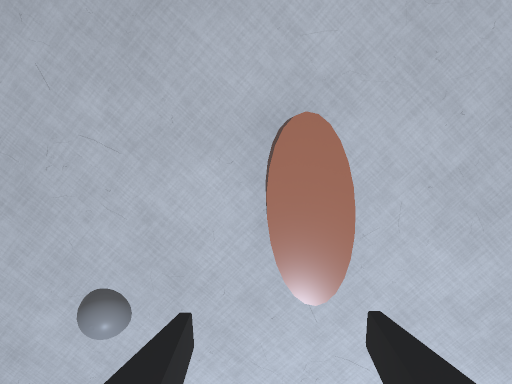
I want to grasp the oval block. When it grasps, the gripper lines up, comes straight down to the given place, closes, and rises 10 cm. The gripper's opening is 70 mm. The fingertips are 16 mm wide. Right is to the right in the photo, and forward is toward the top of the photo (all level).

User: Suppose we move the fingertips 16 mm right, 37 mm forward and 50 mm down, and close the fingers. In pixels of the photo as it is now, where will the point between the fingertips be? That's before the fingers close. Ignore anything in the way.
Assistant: [304, 208]

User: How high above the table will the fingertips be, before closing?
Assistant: 18 mm

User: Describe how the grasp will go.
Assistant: It's held firmly, and lifts cleanly.
